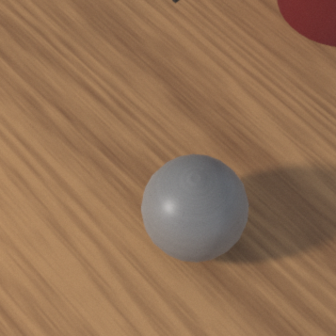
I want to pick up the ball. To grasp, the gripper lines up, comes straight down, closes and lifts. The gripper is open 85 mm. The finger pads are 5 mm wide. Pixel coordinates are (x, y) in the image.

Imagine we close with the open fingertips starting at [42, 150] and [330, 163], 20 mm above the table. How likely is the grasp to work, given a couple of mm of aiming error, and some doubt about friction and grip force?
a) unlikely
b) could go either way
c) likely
a
